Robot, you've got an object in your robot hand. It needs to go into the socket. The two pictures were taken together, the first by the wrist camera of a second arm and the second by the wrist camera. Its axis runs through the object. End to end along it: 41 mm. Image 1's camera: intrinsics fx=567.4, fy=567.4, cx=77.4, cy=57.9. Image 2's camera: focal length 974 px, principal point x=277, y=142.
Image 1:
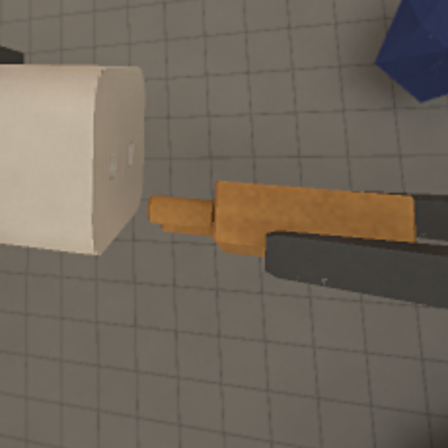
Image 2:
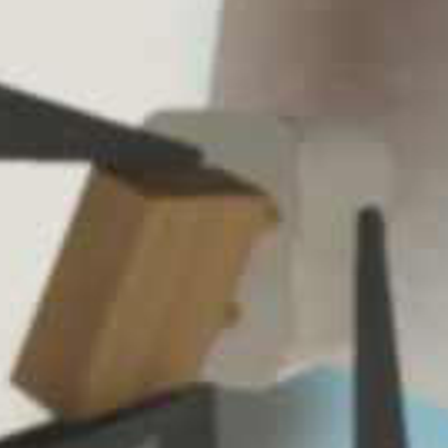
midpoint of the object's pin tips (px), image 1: x=155, y=213
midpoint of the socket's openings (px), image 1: x=122, y=160
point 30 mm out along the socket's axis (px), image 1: x=283, y=171
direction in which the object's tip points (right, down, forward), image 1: [-0.95, -0.02, 0.30]
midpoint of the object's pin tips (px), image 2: x=249, y=266
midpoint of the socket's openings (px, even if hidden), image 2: x=216, y=250
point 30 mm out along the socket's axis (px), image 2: x=104, y=264
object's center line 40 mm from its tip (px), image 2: x=82, y=294
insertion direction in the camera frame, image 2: [0.44, 0.04, 0.90]
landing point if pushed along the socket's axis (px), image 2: x=270, y=263
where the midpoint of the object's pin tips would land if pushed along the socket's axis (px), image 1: x=120, y=210

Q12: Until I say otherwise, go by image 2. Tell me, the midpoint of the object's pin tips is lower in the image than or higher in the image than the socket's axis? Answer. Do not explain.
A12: lower

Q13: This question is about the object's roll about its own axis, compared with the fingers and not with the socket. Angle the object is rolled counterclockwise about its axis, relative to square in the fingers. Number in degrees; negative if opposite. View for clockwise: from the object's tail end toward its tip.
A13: -21

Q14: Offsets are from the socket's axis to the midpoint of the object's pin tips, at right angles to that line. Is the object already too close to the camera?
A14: Yes

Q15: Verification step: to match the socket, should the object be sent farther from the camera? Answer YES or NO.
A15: YES

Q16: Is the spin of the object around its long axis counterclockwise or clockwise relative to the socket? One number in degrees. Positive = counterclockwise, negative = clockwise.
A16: -21
